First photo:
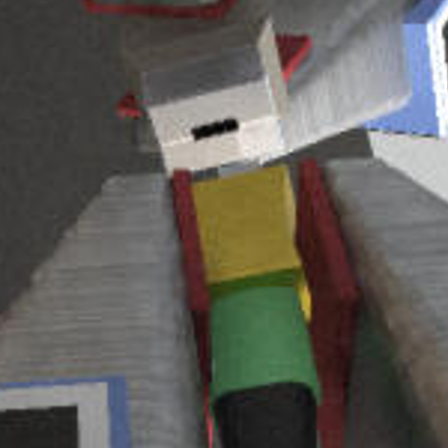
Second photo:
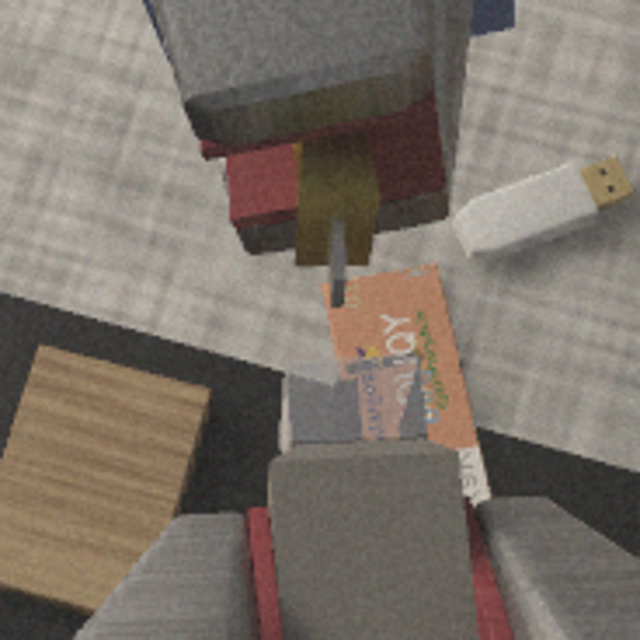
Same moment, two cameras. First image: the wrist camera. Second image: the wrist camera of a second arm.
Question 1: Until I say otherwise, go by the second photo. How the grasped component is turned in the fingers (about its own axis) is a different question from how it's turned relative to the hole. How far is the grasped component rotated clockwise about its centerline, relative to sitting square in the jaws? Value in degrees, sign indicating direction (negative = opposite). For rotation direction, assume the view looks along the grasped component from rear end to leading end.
-12
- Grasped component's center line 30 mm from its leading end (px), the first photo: [266, 422]
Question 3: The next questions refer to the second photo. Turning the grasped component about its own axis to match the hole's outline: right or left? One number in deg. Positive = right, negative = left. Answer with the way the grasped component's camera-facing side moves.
0
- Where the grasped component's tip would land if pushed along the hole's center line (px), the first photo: [232, 125]
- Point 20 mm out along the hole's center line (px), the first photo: [238, 270]
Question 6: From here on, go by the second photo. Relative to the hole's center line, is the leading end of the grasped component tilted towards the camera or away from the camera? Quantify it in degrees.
Towards, 3°
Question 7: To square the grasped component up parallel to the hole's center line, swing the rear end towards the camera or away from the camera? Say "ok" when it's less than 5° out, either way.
ok
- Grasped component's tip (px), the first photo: [240, 167]
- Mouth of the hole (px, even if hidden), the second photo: [345, 392]
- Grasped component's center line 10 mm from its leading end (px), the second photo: [332, 172]
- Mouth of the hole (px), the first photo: [214, 129]
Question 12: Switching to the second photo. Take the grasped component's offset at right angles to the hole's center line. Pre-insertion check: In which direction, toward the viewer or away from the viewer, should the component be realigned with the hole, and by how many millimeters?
Away from the viewer, 1.6 mm
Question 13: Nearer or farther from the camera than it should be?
nearer
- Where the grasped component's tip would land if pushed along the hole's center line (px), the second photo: [346, 382]
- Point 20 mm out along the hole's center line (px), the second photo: [323, 143]
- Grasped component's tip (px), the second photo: [338, 294]
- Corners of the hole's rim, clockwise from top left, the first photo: [191, 128], [235, 117], [238, 129], [194, 140]
